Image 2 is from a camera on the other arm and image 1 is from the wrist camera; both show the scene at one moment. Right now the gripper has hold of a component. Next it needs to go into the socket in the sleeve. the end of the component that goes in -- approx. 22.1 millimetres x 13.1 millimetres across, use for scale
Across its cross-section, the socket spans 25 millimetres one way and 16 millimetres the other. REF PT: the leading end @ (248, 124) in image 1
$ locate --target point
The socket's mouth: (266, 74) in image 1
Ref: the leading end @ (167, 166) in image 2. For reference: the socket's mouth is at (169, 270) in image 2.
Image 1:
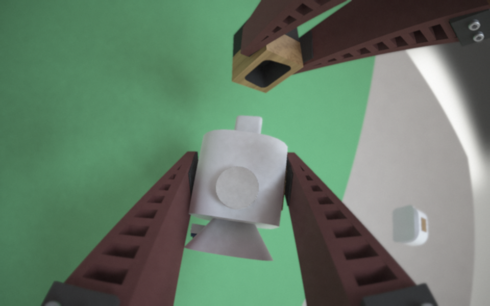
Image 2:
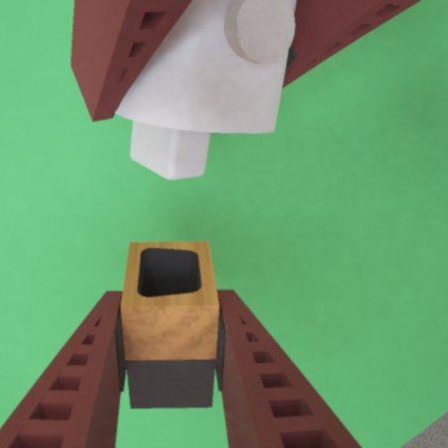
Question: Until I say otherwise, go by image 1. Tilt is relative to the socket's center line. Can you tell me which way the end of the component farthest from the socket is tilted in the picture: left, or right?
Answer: Left
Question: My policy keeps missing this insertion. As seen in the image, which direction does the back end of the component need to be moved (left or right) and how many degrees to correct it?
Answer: Right, 8 degrees
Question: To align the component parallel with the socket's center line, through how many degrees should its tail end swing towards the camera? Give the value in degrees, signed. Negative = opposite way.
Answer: -2
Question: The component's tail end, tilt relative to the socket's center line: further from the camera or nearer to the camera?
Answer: Nearer
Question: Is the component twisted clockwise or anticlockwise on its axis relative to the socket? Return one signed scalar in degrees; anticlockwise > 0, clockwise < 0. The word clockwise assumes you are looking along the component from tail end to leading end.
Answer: 31
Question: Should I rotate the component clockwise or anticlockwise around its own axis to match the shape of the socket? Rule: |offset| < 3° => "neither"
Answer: Clockwise
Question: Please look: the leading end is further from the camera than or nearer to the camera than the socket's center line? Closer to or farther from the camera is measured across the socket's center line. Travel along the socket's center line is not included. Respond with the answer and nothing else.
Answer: Further
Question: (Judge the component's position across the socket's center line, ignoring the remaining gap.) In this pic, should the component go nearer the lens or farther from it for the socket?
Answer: Nearer
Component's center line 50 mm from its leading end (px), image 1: (234, 219)
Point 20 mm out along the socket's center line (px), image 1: (267, 107)
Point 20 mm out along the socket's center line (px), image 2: (168, 199)
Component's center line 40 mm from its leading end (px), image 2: (185, 19)
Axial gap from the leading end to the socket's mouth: 2.25 cm
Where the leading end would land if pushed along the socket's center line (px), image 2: (168, 240)
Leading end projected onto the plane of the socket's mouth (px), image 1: (248, 88)
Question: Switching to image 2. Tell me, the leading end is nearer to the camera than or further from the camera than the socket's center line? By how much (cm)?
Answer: Further, 1.69 cm
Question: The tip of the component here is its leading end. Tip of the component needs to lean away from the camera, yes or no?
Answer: Yes
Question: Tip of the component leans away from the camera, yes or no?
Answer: No
